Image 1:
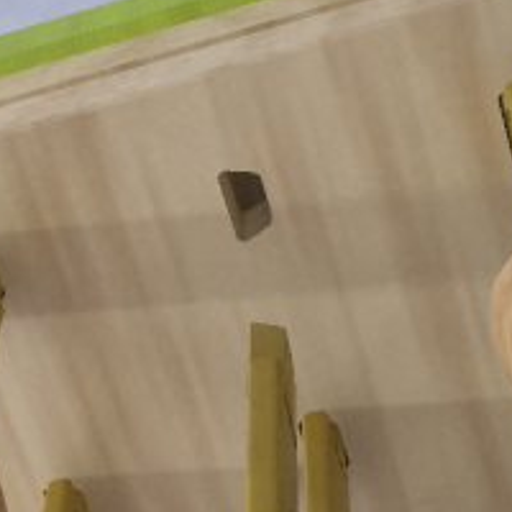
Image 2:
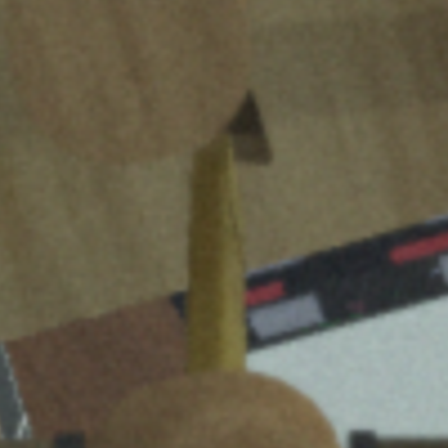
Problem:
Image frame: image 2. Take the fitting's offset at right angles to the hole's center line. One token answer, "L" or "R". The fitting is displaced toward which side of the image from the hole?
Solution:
L
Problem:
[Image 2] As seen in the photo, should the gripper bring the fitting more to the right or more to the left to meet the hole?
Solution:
It should bring it more to the right.
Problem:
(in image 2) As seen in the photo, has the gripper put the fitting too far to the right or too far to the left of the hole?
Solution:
It has put it too far to the left.
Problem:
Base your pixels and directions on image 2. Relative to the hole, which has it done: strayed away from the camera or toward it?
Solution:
toward
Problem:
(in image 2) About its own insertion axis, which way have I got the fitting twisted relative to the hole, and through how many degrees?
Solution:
Clockwise, through 6 degrees.
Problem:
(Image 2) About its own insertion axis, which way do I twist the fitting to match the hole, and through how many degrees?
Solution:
Counterclockwise, through 6 degrees.
